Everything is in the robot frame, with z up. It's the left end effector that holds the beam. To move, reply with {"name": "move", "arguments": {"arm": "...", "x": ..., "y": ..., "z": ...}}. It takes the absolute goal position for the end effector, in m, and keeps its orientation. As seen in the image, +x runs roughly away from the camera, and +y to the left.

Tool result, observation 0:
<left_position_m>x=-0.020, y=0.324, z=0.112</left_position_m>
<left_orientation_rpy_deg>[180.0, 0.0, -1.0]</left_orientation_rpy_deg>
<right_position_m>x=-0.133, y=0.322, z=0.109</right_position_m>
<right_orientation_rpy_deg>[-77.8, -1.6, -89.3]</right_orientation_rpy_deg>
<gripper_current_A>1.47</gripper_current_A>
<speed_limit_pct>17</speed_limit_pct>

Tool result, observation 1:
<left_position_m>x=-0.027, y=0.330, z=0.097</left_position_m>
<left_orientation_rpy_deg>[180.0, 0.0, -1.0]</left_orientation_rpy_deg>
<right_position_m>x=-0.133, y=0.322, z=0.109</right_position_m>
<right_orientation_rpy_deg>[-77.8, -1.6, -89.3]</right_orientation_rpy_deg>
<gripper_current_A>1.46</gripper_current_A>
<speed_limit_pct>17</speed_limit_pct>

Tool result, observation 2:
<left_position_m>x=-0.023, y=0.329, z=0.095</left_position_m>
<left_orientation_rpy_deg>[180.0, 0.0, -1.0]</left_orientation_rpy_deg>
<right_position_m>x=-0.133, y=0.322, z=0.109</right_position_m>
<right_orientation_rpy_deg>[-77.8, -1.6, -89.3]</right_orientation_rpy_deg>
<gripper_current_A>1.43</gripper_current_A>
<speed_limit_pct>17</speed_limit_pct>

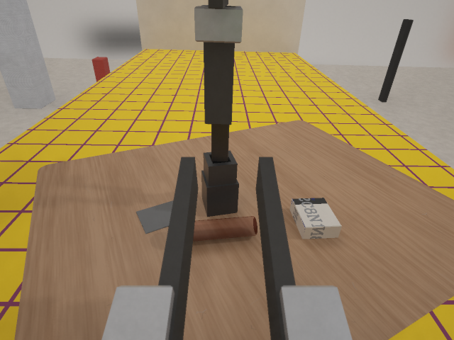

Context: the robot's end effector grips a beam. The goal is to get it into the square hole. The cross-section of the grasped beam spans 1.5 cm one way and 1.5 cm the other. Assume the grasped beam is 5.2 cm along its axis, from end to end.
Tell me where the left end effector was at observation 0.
x=-0.020, y=0.324, z=0.112
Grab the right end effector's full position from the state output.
x=-0.133, y=0.322, z=0.109
